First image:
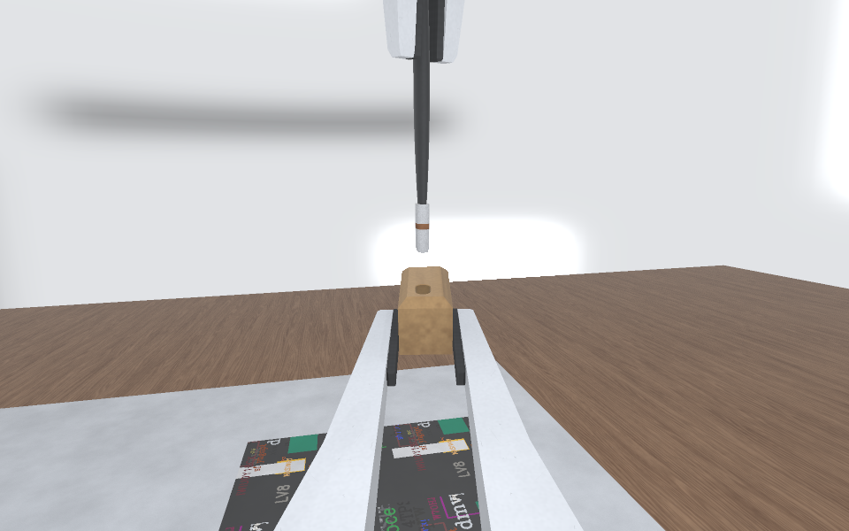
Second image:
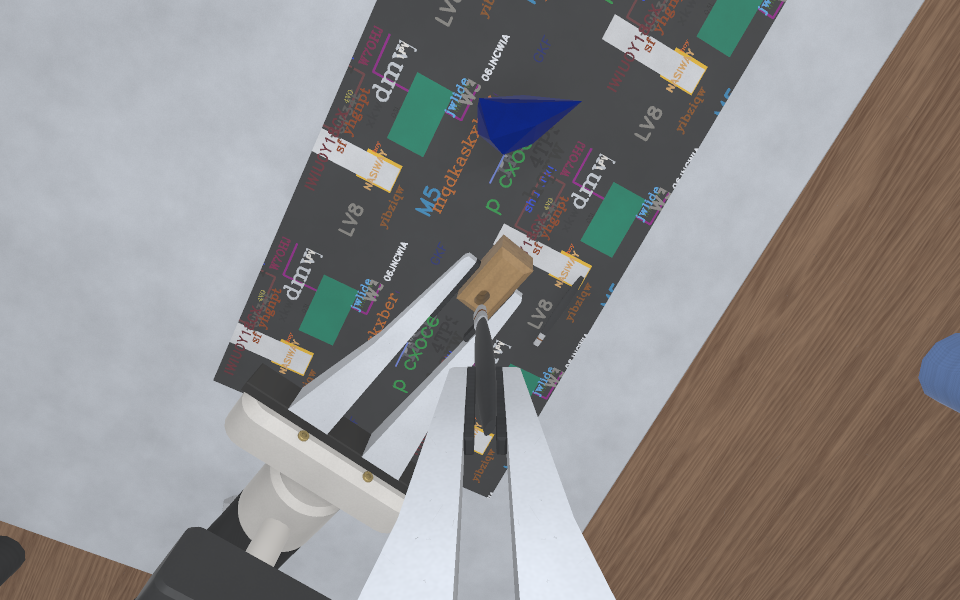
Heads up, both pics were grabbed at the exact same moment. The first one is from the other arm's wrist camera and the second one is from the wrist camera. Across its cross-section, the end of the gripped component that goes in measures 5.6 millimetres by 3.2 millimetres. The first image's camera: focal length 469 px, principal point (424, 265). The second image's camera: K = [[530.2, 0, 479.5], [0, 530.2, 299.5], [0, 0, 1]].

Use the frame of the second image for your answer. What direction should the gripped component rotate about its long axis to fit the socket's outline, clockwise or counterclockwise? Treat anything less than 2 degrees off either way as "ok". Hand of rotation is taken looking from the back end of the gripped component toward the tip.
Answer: clockwise
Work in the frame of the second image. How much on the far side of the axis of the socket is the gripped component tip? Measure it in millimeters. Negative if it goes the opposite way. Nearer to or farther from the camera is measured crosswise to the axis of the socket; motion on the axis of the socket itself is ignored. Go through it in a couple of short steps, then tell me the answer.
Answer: The second image: tip at (479, 310), socket at (482, 298)
The first image: tip at (422, 251), socket at (422, 289)
Let g be the gap along the axis, d the offset away from the second image's camera, and s the offset to the right in the second image
s ≈ 0.0 mm
In the second image it looks 4.4 mm out along the axis: 0.42 g + 0.91 d = 4.4
In the first image it looks 9.8 mm out along the axis: 0.91 g - 0.36 d + 0.2 s = 9.8
Solving: g = 10.7 mm, d = -0.1 mm
Answer: -0.1
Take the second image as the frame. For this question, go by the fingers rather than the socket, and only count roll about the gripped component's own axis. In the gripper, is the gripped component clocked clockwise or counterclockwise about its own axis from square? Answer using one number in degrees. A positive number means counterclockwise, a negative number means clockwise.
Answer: -28
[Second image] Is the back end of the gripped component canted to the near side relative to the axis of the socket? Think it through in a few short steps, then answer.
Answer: If it were straight, the gripped component would be seen about 26° from end-on
It's seen about 19° from end-on
Its back end leans 26 - 19 = 7° to the near side, so its tip points to the far side
Answer: yes
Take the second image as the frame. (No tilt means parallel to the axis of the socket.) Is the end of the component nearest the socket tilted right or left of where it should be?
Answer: left
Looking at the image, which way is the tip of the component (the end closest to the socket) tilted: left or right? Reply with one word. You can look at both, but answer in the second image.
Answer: left
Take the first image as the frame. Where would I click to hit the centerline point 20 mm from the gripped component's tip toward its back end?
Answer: (421, 173)
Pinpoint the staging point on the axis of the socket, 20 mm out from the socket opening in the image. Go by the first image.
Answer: (422, 216)
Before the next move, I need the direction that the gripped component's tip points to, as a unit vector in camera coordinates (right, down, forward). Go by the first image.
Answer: [0.00, 0.98, 0.21]
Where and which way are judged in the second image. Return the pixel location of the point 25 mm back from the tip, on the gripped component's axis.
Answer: (482, 338)
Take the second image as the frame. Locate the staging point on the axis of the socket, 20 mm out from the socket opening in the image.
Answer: (477, 323)
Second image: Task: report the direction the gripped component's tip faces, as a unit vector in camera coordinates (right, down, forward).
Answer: [-0.03, -0.30, 0.95]
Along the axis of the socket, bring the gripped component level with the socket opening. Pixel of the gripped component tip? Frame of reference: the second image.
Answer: (482, 297)
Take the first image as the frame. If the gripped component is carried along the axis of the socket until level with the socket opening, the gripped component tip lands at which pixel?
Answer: (422, 288)
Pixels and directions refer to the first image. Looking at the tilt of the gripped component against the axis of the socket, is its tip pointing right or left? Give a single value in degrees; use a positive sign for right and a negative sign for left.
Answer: 0
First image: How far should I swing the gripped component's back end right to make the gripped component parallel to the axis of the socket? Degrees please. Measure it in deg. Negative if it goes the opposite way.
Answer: 0
